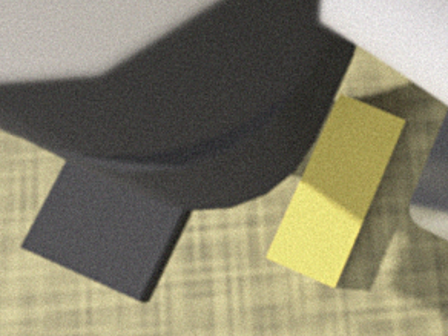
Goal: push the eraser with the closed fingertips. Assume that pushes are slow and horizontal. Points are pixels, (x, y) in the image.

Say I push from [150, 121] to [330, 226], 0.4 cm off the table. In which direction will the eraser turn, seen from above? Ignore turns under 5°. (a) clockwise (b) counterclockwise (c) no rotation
b
